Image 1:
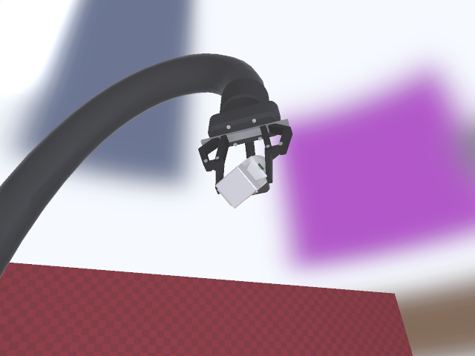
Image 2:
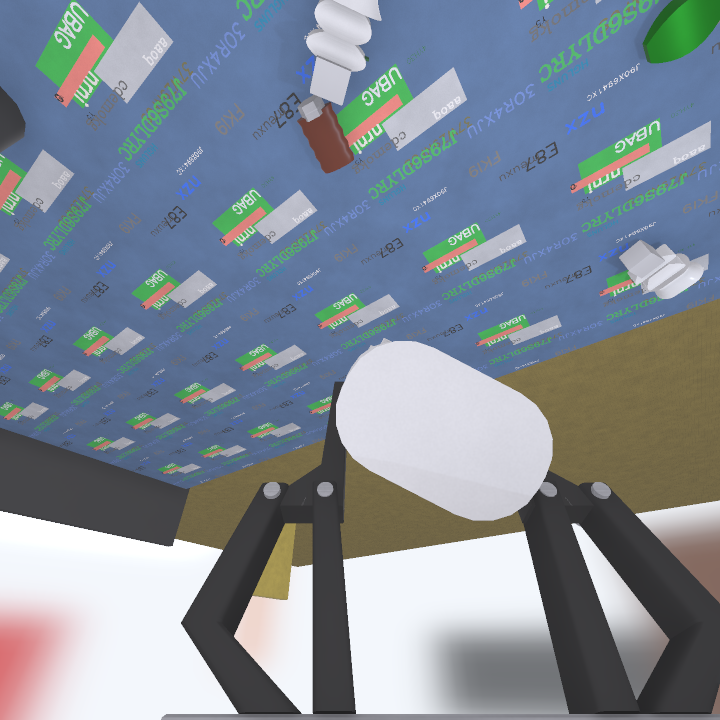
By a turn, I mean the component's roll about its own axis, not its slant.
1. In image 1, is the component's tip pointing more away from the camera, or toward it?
Toward
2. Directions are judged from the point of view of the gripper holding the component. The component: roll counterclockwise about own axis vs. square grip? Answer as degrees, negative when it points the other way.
-28
